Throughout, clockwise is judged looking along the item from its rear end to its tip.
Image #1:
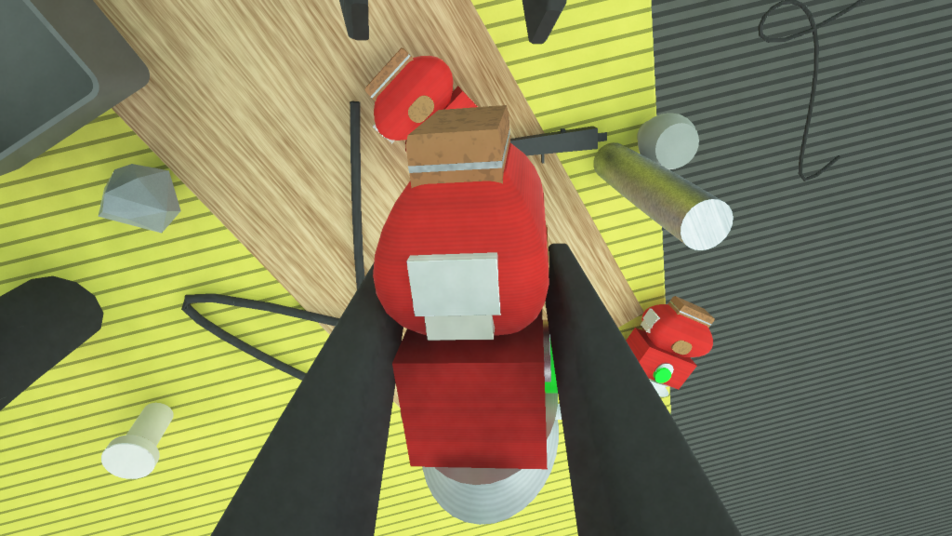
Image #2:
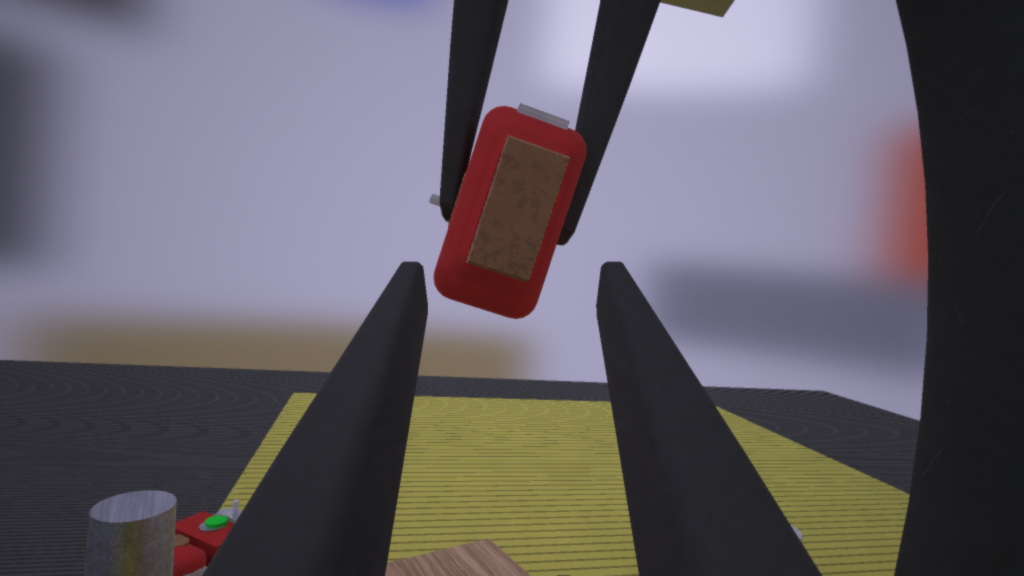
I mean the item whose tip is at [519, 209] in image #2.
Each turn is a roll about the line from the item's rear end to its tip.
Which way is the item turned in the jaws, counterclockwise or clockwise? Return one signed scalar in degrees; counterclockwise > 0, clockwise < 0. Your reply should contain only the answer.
6
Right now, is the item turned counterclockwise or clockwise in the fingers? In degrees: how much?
Counterclockwise, 6°
